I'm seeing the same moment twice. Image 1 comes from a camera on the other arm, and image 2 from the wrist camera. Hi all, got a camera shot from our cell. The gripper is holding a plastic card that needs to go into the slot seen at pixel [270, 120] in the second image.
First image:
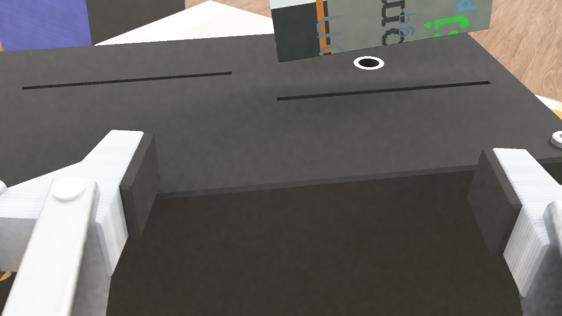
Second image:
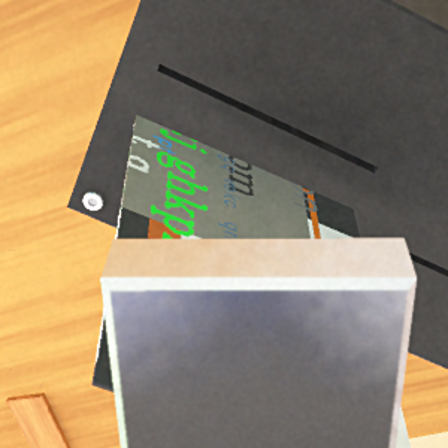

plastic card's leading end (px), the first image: (383, 45)
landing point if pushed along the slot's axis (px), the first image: (380, 75)
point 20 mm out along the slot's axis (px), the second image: (265, 158)
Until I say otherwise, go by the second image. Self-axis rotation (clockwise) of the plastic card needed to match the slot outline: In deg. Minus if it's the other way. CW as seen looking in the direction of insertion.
-2
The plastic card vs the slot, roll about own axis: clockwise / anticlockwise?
clockwise
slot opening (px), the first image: (385, 90)
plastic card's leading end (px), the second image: (248, 165)
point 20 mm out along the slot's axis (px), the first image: (393, 12)
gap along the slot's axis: 8.5 mm
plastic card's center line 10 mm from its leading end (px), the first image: (382, 7)
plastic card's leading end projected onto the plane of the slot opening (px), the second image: (251, 149)
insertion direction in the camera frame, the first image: [0.02, 0.81, 0.58]
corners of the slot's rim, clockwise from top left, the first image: (279, 97), (486, 81), (489, 84), (280, 100)
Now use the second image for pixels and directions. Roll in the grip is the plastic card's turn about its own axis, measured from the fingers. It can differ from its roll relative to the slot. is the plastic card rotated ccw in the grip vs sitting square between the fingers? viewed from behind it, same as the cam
no
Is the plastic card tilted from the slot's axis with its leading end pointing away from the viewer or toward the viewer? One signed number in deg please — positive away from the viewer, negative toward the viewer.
-2
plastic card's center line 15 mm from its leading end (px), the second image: (250, 198)
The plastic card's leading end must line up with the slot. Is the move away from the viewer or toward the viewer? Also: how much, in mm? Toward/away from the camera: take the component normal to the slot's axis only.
7.5 mm toward
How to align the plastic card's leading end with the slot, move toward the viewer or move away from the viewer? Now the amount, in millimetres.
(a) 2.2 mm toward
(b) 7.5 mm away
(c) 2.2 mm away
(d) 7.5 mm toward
d
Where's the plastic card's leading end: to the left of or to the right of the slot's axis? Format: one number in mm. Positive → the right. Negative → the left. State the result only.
-3.5
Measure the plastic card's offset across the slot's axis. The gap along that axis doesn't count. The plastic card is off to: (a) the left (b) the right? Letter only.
a
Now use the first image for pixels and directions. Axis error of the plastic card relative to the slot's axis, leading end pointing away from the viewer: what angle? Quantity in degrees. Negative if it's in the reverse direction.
2
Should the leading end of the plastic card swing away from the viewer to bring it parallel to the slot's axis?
no
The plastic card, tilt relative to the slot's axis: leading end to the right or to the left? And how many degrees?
6° right
